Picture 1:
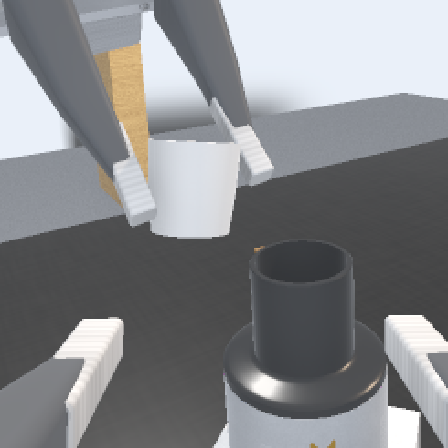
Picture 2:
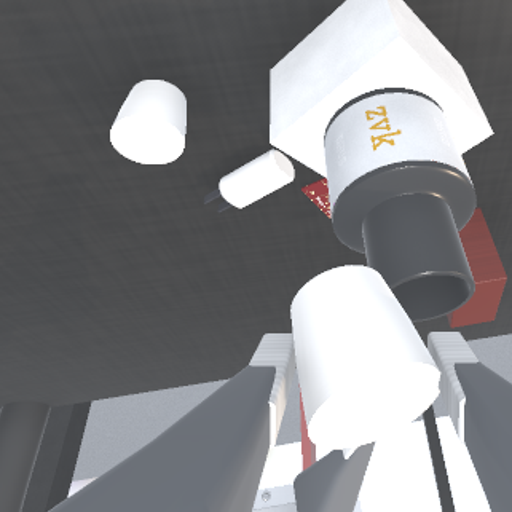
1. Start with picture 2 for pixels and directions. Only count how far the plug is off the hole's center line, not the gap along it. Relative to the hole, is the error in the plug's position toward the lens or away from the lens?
Toward the lens

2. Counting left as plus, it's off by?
28.0 mm

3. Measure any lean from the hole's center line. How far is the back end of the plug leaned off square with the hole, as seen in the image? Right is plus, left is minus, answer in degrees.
13°

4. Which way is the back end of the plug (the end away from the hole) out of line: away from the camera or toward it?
Toward it
